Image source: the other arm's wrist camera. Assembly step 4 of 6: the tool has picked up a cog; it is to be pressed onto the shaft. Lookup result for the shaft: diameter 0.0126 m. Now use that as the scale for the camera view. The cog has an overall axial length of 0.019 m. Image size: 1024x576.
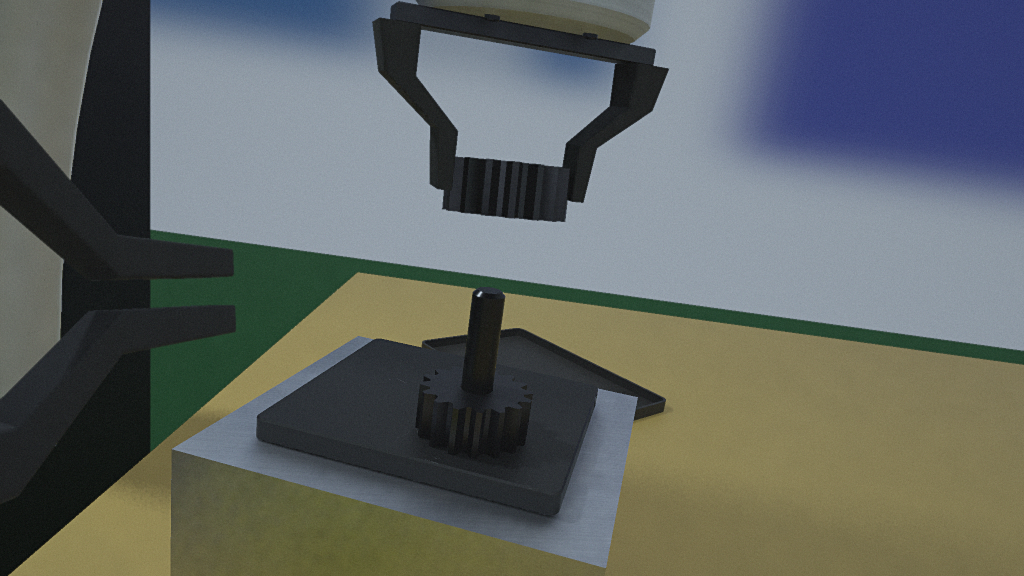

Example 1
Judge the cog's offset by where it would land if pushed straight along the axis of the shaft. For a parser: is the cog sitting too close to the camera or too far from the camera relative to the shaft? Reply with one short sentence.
It is too close to the camera.
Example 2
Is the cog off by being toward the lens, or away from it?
Toward the lens, 5.1 mm.
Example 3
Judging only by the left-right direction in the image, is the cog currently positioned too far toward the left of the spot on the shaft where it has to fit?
No
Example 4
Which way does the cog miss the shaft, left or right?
right
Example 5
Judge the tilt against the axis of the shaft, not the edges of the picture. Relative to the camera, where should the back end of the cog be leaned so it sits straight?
Toward the camera
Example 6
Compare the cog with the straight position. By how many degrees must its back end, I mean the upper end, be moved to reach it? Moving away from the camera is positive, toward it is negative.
-6°
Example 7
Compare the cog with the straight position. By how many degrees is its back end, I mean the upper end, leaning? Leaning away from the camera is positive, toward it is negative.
+6°
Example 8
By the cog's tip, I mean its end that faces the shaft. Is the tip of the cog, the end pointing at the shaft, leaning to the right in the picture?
Yes
